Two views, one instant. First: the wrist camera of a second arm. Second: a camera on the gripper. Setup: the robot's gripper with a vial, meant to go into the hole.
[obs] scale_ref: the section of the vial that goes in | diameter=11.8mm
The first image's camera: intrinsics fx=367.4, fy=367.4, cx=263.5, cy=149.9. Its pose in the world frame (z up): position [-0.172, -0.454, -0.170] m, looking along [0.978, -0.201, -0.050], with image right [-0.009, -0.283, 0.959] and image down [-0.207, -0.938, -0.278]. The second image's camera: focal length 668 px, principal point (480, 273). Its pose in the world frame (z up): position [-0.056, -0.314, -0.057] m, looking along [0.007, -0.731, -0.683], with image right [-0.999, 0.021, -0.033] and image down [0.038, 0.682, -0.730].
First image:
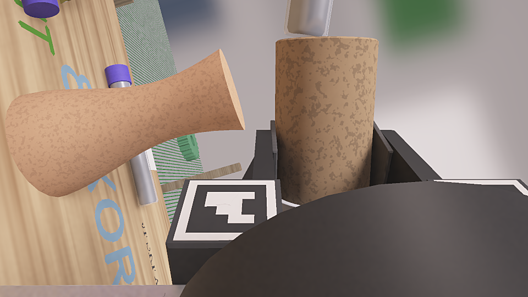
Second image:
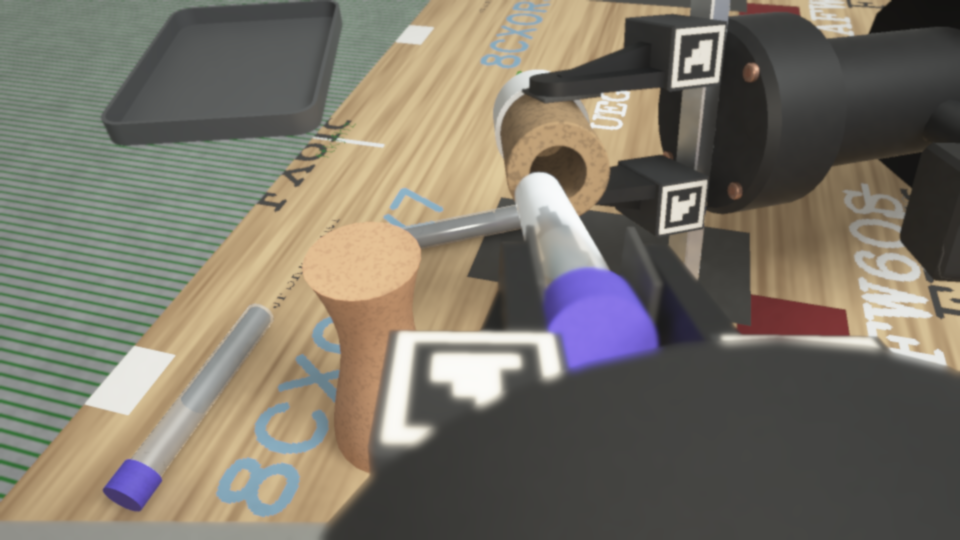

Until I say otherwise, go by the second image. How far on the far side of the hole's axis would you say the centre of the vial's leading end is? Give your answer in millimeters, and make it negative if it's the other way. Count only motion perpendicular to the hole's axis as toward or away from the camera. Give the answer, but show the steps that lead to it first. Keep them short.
The second image: tip at (538, 195), hole at (558, 173)
The first image: tip at (304, 36), hole at (326, 41)
Let g be the gap along the axis, d the offset away from the second image's camera, and s the offset to the right in the second image
s ≈ -6.3 mm
In the second image it looks 3.2 mm out along the axis: 0.33 g + 0.94 d + 0.05 s = 3.2
In the first image it looks 1.1 mm out along the axis: 1.0 g + 0.04 d + 0.07 s = 1.1
Solving: g = 1.4 mm, d = 3.2 mm
Answer: 3.2
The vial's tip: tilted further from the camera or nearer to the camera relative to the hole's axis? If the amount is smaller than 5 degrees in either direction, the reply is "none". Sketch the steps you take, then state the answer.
If it were straight, the vial would be seen about 21° from end-on
It's seen about 14° from end-on
Its back end leans 21 - 14 = 7° nearer to the camera, so its tip points further from the camera
Answer: Further
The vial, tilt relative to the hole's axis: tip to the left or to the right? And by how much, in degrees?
Left, 2 degrees
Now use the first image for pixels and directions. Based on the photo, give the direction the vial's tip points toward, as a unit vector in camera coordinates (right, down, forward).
[-0.13, 0.97, 0.20]
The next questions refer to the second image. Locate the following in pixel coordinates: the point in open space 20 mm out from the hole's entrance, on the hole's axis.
(568, 202)
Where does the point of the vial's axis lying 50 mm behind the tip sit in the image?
(562, 256)
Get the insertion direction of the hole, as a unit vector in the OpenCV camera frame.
[-0.01, -0.45, 0.90]
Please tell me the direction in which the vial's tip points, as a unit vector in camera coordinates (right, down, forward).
[-0.01, -0.33, 0.94]
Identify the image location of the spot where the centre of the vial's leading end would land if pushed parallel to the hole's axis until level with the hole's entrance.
(537, 193)
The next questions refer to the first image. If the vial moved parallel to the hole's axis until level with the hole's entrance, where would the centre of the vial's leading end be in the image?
(304, 42)
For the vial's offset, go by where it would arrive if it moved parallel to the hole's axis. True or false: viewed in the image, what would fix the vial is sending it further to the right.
True
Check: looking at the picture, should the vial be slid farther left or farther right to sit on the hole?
Farther right
